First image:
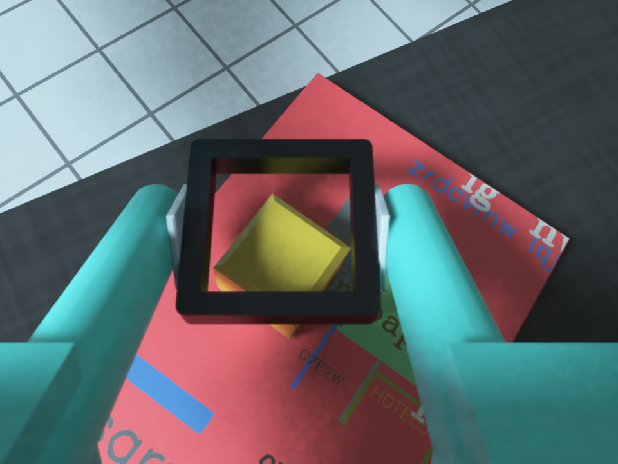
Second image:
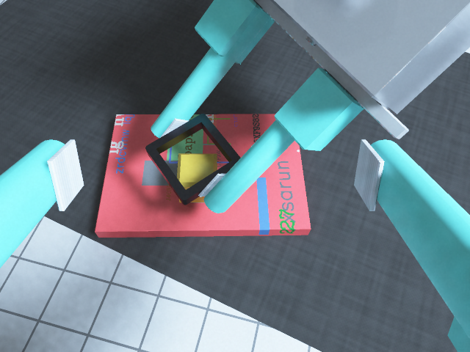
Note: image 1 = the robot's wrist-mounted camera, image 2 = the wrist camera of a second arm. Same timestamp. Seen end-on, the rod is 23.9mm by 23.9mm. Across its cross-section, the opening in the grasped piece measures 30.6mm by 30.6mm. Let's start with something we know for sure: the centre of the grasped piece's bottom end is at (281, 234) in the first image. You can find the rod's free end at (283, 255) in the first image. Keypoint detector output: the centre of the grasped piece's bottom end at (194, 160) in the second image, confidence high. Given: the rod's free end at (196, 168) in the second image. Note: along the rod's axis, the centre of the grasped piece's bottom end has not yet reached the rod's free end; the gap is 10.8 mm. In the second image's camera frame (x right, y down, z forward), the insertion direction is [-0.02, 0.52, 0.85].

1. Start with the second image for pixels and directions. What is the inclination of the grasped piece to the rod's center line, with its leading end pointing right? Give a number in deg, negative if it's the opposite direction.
1
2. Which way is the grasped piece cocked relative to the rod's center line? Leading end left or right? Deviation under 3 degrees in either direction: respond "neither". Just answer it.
neither
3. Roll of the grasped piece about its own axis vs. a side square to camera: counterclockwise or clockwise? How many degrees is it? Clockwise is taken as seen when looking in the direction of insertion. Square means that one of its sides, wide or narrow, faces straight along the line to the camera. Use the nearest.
25 degrees counterclockwise
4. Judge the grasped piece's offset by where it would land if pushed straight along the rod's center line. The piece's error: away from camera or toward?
Toward the camera.
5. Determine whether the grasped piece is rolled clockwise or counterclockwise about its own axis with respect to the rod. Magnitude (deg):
35 degrees counterclockwise
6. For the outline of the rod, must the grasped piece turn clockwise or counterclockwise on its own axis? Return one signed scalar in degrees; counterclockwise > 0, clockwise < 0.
-35
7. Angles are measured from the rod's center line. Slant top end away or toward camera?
away
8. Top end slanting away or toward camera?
toward
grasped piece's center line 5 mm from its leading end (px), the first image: (280, 225)
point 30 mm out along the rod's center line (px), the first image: (293, 209)
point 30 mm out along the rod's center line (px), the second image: (193, 137)
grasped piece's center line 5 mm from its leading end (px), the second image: (194, 156)
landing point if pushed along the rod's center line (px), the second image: (196, 170)
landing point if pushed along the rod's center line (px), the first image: (279, 249)
